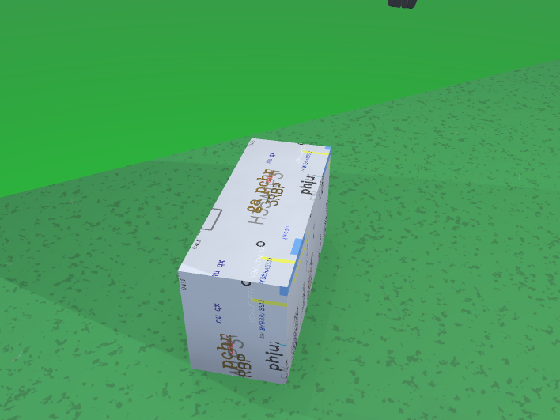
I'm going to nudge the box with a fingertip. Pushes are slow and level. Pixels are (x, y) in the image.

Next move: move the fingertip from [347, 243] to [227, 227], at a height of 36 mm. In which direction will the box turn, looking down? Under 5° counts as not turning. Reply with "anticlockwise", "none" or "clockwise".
anticlockwise
